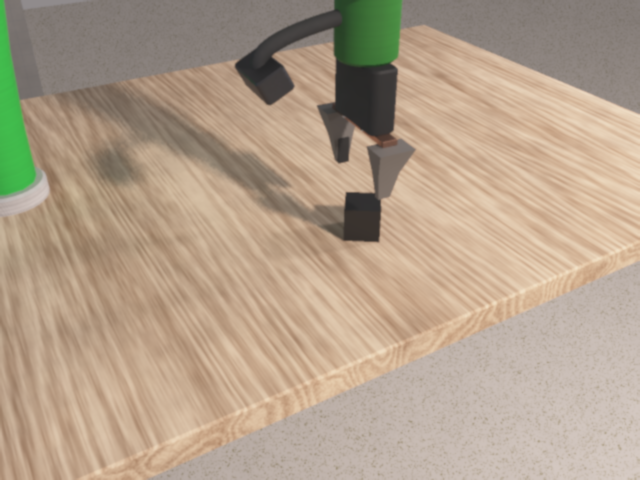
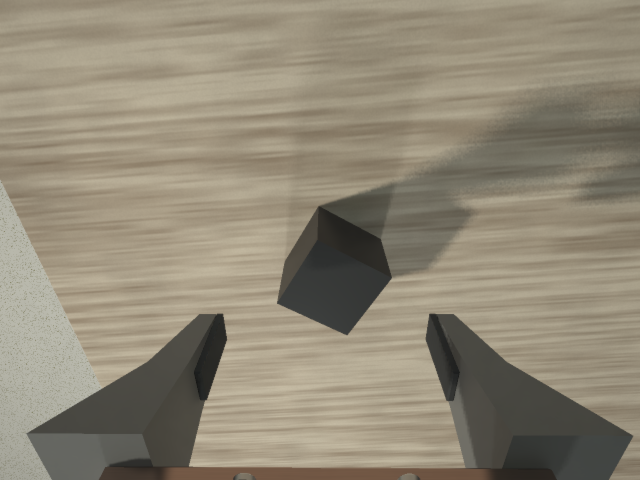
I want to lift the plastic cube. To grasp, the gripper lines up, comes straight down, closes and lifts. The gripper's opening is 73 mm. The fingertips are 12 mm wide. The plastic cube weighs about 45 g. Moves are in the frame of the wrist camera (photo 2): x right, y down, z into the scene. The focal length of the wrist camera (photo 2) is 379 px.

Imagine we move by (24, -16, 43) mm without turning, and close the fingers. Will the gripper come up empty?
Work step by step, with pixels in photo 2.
Open fingertips: (297, 272) and (451, 271)
Their height above the table: 21 mm
Way in: a finger hits the plastic cube at (295, 301).
Answer: Yes.
